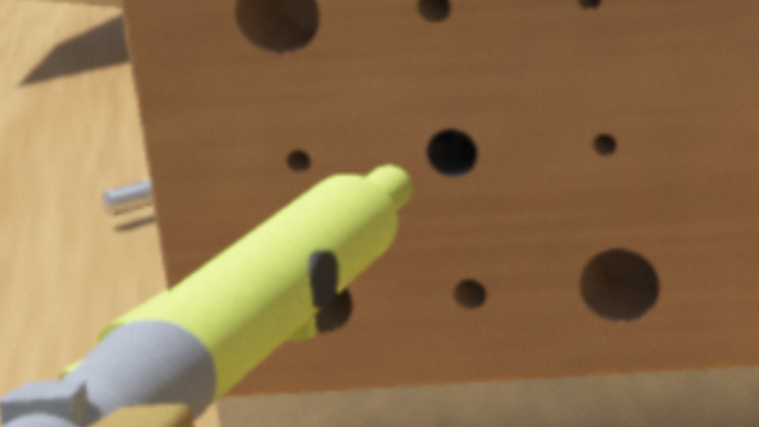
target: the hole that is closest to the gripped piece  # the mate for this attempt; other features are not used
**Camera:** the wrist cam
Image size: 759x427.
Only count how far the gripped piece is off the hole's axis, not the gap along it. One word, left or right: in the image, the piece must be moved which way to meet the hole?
right

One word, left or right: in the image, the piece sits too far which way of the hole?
left

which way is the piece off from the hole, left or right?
left
